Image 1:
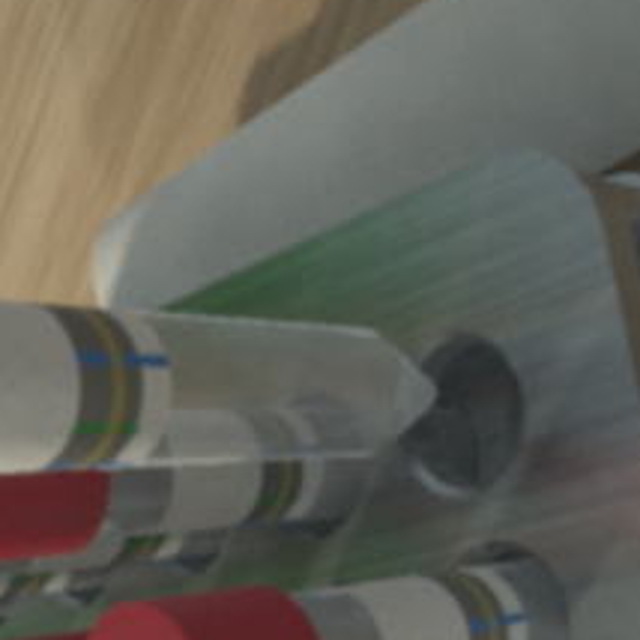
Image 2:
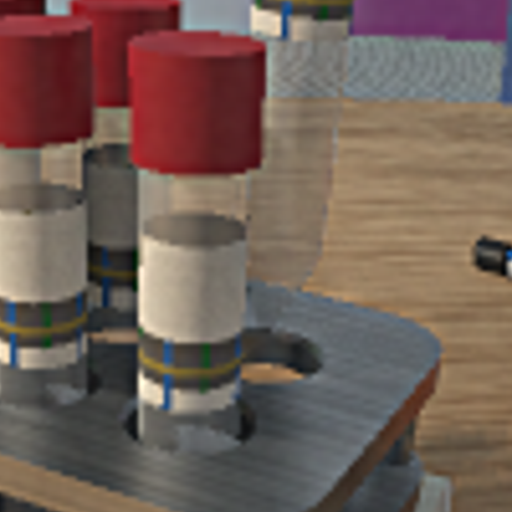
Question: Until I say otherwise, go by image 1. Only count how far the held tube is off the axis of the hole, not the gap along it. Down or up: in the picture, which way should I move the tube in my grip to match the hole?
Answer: down
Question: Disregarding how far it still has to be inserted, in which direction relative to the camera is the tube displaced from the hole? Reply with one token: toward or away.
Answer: away
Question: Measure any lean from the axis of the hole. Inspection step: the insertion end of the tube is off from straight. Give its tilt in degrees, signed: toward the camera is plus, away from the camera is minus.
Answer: -4°
